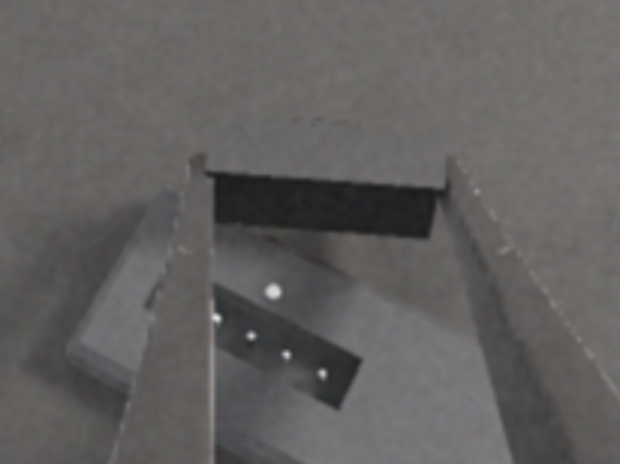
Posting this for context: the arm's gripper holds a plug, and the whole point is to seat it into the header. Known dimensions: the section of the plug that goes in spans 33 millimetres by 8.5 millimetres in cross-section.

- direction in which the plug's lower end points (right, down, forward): [0.04, 0.59, 0.80]
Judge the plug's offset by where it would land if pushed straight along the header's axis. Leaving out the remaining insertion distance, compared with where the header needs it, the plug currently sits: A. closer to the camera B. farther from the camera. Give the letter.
B
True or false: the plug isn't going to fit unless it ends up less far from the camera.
True
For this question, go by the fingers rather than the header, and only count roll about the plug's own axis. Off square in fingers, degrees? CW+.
+6°
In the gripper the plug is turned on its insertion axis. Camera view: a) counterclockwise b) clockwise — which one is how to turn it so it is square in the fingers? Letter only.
a
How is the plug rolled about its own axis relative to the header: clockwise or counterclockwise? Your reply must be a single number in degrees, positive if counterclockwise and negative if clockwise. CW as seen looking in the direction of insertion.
22
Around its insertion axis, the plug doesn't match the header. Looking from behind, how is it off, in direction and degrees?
Counter-clockwise by 22°
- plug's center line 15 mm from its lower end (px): [325, 159]
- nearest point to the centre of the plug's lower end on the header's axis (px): [252, 323]
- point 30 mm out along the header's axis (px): [257, 265]
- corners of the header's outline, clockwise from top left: [169, 258], [364, 359], [338, 411], [141, 307]
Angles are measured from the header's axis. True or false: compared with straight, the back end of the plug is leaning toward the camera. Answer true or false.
false
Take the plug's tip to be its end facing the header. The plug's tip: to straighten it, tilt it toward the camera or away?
Away, by 6°.
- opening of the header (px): [251, 333]
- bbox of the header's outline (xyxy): [141, 258, 364, 411]
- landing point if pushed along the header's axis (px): [320, 219]
